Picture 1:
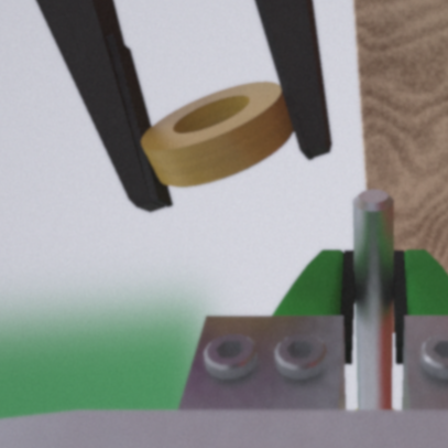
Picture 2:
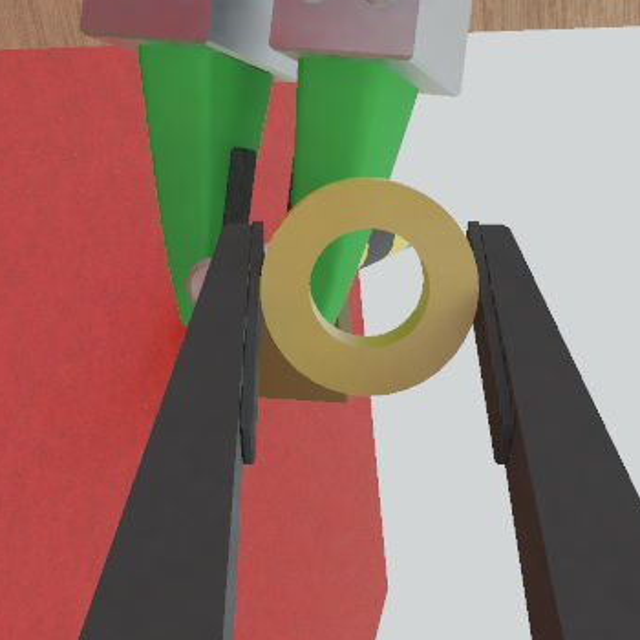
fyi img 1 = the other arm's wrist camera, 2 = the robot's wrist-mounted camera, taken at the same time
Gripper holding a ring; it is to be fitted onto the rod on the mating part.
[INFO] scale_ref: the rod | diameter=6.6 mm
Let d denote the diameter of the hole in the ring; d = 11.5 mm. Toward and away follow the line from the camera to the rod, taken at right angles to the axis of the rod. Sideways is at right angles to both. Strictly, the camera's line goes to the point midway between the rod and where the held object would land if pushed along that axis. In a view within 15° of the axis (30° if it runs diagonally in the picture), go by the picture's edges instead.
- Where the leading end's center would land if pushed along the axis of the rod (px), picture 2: [387, 269]
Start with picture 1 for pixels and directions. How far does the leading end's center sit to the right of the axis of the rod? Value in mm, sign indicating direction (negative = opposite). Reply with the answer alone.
-21.2
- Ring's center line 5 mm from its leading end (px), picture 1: [213, 119]
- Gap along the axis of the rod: 9.9 mm
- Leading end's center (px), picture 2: [366, 279]
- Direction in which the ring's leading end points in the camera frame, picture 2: [0.00, -0.07, 1.00]
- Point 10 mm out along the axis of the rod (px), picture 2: [172, 299]
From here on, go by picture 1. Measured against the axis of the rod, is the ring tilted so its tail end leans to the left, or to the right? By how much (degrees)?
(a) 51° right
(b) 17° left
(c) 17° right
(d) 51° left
b
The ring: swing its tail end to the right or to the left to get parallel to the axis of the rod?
Right
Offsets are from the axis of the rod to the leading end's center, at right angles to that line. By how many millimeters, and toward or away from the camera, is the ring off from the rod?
2.7 mm toward the camera.
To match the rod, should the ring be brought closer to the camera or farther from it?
Farther
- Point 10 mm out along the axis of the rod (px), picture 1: [372, 136]
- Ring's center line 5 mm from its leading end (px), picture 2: [368, 287]
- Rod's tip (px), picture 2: [209, 287]
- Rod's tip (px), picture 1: [373, 195]
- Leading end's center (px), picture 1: [228, 150]
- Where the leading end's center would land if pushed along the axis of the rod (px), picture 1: [235, 211]
